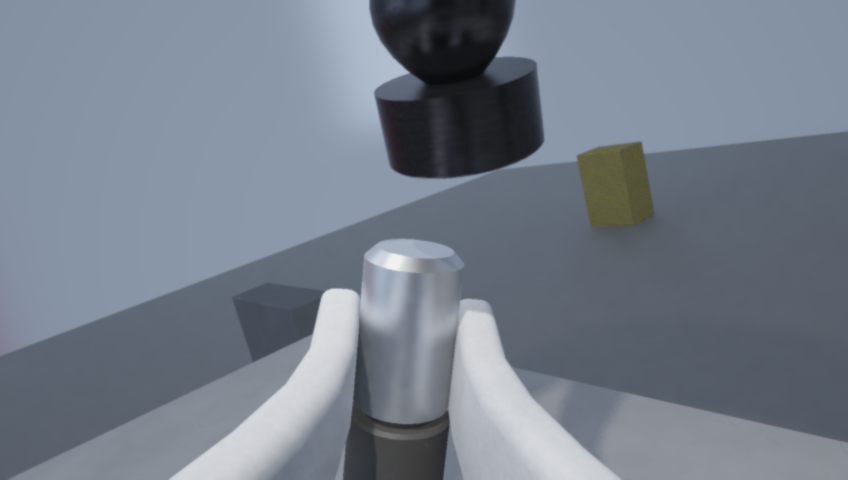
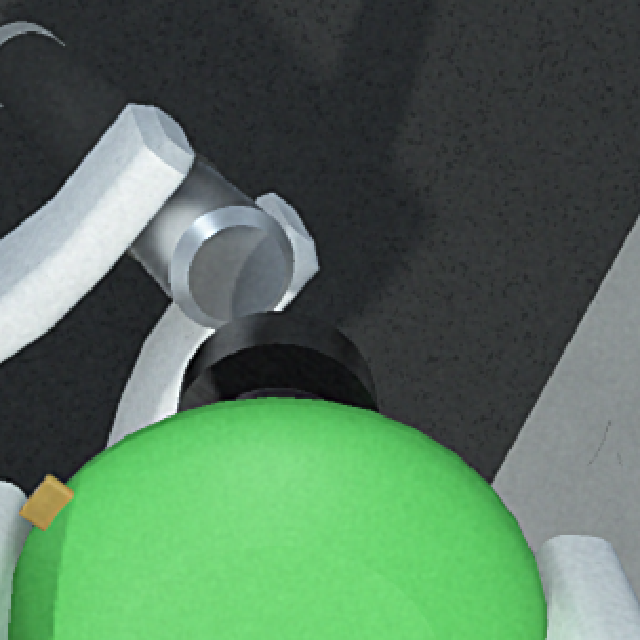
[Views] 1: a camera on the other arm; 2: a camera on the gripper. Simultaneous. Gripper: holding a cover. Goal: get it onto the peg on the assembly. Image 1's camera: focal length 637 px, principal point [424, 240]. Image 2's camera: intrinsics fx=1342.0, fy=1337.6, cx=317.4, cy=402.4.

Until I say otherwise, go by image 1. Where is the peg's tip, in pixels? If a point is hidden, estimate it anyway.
[415, 248]
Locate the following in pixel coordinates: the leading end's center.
[465, 150]
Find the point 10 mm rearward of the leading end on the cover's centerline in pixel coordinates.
[454, 79]
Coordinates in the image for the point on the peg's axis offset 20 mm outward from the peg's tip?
[428, 118]
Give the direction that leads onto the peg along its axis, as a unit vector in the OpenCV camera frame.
[-0.10, 0.97, 0.21]
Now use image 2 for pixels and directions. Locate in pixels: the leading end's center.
[277, 401]
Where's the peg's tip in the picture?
[237, 274]
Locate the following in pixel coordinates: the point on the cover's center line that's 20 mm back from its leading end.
[277, 483]
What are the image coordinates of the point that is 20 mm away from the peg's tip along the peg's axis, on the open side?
[298, 333]
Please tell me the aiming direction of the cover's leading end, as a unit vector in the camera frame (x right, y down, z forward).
[-0.03, -0.40, 0.92]
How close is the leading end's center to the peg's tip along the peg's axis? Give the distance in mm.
16 mm
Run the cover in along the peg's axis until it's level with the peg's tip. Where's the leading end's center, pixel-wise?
[230, 348]
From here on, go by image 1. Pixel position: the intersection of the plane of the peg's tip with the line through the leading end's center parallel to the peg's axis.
[453, 264]
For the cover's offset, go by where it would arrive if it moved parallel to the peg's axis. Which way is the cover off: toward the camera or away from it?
Toward the camera, 7 mm.
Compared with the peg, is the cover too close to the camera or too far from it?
Too close
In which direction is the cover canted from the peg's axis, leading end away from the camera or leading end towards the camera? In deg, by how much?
14° away
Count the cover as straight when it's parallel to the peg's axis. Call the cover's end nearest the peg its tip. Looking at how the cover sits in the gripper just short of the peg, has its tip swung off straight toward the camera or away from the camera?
Its tip has swung 14° away from the camera.
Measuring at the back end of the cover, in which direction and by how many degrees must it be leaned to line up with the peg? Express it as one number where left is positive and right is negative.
-15°
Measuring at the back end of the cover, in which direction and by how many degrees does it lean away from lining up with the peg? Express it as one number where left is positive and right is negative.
+15°
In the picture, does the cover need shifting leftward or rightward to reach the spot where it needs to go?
It needs shifting leftward.
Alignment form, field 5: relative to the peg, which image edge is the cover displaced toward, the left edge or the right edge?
Right edge
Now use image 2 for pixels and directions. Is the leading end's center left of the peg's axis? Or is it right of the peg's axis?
left
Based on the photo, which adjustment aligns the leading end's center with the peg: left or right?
right
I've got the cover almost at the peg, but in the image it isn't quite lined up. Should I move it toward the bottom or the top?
top
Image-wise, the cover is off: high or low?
Low
